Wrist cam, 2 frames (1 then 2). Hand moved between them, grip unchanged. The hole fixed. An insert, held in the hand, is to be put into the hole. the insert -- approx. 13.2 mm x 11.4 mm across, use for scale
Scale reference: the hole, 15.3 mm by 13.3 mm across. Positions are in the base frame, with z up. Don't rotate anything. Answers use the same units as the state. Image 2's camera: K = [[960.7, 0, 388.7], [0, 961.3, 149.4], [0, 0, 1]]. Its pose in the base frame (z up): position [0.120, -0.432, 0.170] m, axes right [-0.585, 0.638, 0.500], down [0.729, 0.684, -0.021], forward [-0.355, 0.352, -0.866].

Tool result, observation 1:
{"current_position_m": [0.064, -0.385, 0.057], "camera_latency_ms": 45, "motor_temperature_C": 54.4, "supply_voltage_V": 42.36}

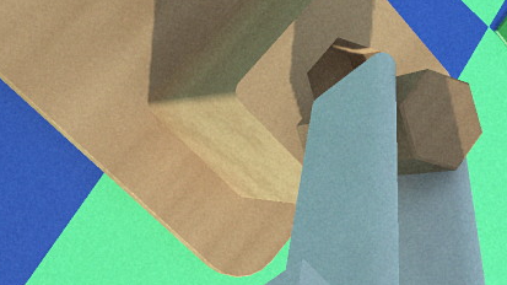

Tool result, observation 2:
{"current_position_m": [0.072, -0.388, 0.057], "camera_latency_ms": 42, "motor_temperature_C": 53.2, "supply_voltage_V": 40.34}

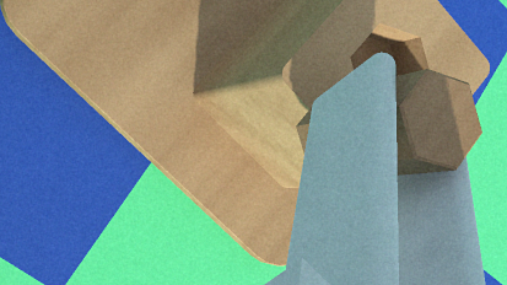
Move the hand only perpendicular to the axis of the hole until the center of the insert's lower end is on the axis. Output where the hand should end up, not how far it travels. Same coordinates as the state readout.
[0.056, -0.387, 0.057]
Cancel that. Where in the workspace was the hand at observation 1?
[0.064, -0.385, 0.057]
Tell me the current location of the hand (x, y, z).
[0.072, -0.388, 0.057]
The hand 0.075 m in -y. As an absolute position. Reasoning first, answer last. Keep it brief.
Now at [0.072, -0.388, 0.057]
Move by [0.000, -0.075, 0.000]
x: 0.072 + 0.000 = 0.072
y: -0.388 - 0.075 = -0.463
z: 0.057 + 0.000 = 0.057
Answer: [0.072, -0.463, 0.057]
